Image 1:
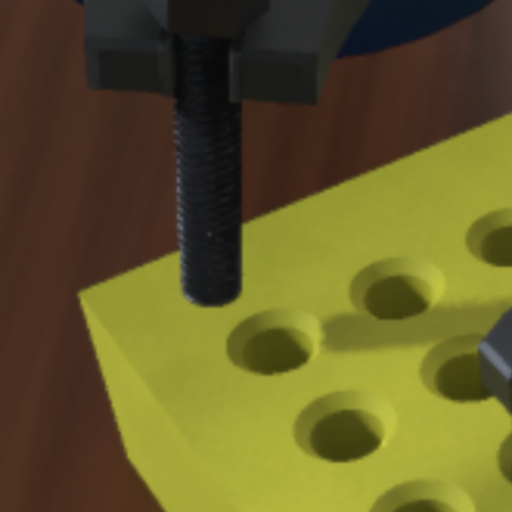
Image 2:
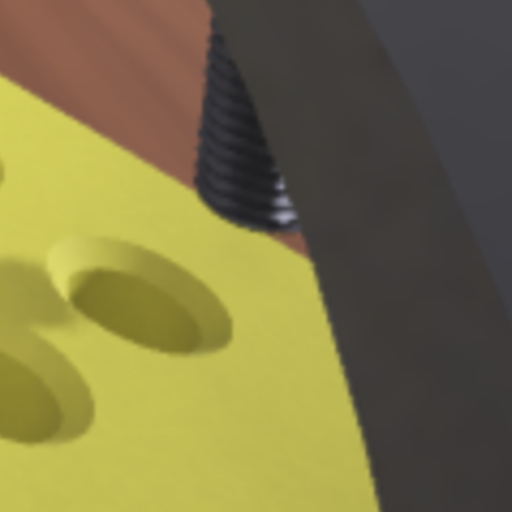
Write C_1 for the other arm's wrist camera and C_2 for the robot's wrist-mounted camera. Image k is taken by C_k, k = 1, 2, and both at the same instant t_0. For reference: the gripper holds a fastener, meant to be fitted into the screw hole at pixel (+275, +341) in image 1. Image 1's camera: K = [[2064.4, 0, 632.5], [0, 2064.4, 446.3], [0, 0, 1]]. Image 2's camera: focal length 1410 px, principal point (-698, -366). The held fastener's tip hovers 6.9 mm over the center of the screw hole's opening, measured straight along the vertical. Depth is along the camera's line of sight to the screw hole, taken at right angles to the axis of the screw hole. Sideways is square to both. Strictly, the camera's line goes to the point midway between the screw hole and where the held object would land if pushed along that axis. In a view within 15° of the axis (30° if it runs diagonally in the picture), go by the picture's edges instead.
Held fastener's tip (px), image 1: (211, 289)
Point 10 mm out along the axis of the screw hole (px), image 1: (258, 262)
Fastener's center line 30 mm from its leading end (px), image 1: (206, 21)
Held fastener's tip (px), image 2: (253, 202)
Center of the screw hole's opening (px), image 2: (137, 292)
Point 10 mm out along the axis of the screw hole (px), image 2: (179, 149)
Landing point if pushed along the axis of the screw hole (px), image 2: (222, 300)
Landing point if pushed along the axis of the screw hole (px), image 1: (224, 343)
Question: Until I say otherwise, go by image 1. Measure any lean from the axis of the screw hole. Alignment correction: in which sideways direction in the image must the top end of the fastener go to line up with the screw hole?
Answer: Left
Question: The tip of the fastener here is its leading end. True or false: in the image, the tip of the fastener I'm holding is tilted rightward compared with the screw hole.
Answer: False
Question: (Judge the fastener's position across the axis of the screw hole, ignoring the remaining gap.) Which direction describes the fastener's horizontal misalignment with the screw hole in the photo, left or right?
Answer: Left
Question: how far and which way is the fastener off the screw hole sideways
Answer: 4.8 mm left
